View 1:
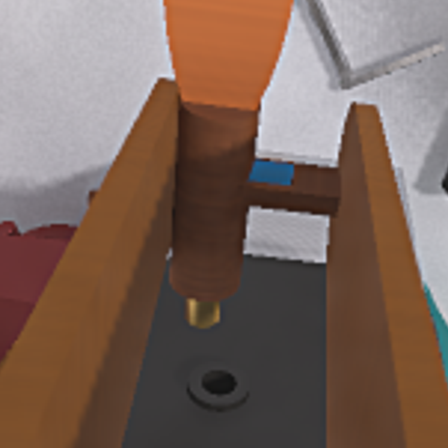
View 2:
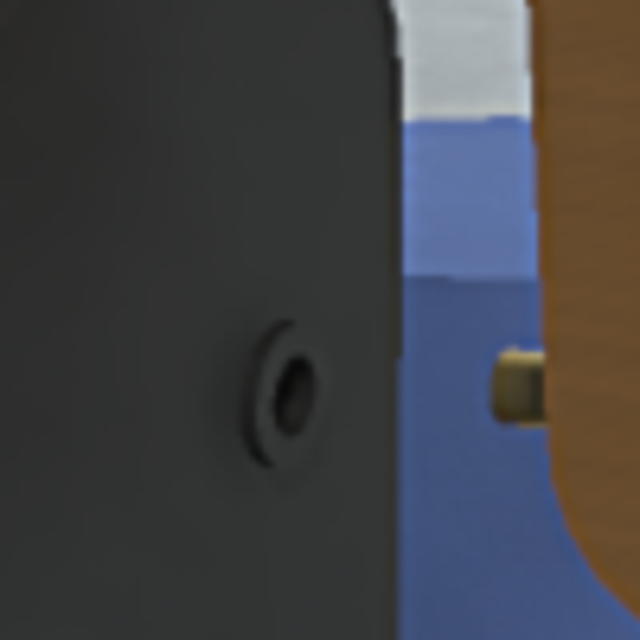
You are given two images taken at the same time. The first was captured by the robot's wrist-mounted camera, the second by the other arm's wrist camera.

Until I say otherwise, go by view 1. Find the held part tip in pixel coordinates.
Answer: (201, 316)
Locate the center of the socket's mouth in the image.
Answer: (218, 382)
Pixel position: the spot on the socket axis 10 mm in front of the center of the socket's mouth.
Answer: (226, 317)
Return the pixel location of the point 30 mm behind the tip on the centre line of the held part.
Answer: (222, 75)
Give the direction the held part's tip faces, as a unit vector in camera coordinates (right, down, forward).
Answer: [-0.12, 0.82, 0.56]
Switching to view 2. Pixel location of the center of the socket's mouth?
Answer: (294, 396)
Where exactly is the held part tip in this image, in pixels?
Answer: (505, 387)
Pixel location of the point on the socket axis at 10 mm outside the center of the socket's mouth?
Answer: (467, 424)
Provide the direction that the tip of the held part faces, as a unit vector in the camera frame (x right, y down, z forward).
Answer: [-0.84, -0.16, 0.52]
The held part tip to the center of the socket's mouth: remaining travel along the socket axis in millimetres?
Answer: 10.7 mm
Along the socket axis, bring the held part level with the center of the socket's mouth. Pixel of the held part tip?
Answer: (321, 359)
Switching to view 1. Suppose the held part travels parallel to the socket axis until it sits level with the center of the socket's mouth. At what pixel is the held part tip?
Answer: (195, 387)
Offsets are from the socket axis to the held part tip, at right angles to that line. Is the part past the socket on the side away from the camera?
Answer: No
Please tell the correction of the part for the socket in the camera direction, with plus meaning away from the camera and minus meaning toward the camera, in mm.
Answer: +1.2 mm
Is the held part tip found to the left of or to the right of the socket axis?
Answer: left
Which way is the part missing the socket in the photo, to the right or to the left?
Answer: It's missing it to the left.
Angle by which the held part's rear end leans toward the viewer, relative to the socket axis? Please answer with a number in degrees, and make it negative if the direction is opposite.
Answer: 3
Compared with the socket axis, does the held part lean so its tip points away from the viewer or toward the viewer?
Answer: away
